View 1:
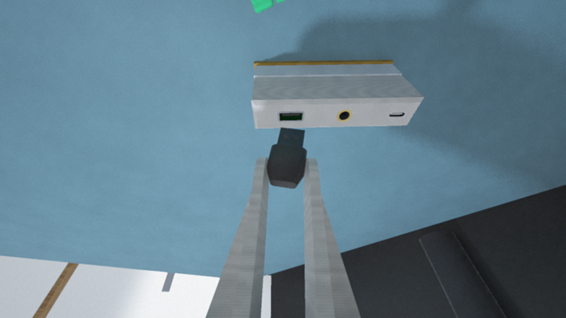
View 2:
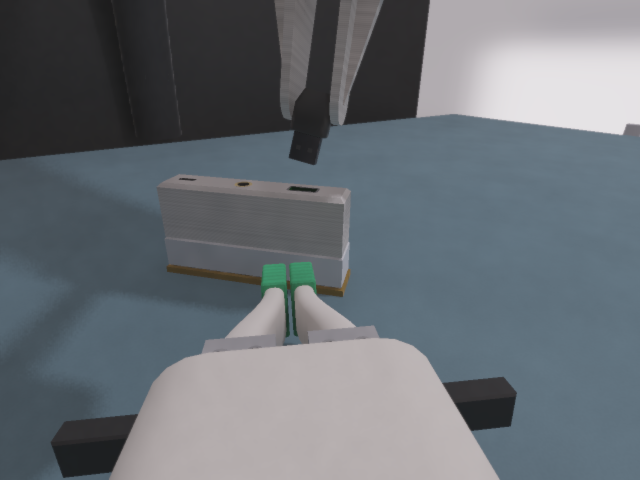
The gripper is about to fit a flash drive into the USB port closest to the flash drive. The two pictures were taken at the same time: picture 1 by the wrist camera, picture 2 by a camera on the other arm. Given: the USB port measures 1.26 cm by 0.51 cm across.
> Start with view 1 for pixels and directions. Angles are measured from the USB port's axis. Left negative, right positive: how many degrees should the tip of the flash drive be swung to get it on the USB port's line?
-12°
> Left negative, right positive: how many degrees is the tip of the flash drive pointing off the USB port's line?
12°
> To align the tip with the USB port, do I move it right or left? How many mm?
0 mm
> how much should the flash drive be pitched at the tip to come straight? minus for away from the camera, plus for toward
-7°
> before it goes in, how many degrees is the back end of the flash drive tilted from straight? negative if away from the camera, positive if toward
-7°
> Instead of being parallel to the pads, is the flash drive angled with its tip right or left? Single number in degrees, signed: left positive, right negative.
-8
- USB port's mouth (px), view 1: (290, 116)
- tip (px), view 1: (292, 131)
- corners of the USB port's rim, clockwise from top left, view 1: (279, 113), (302, 112), (302, 120), (279, 120)
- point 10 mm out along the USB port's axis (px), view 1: (292, 128)
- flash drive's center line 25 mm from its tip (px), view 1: (284, 175)
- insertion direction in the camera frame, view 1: [-0.03, -0.74, 0.67]
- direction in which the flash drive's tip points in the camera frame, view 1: [0.17, -0.82, 0.55]
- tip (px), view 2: (302, 161)
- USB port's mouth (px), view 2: (303, 189)
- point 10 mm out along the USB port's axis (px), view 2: (303, 167)
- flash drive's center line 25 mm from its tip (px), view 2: (315, 102)
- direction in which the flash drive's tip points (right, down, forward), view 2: [-0.24, 0.91, 0.33]
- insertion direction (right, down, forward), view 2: [-0.01, 0.90, 0.43]
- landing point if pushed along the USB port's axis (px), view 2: (302, 189)
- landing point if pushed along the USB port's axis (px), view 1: (291, 116)
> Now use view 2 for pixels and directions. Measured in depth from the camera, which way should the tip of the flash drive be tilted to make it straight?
Away from the camera
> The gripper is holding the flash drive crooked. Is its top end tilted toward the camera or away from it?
away
